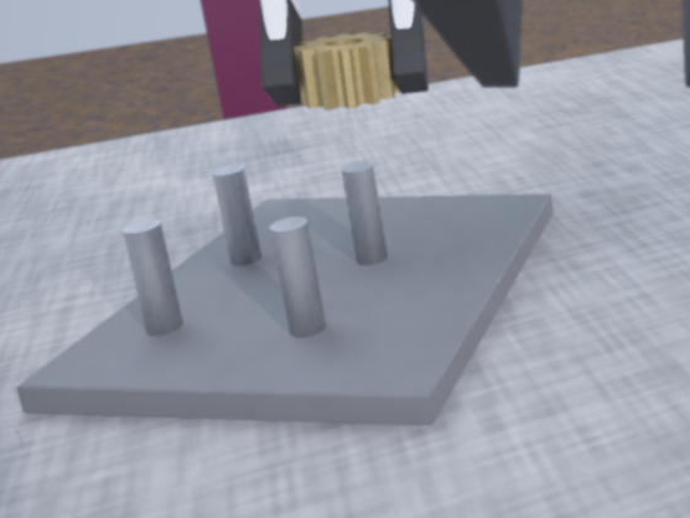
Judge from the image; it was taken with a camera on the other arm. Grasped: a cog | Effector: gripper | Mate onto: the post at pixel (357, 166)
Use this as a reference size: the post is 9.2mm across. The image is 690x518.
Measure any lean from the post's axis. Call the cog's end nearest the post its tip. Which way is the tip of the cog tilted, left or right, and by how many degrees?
Left, 2 degrees
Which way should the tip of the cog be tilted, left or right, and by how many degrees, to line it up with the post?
Right, 2 degrees
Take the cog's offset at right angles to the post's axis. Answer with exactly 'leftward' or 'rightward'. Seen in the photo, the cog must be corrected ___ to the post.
leftward
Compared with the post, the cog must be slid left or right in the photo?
Left
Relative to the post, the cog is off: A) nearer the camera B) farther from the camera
B
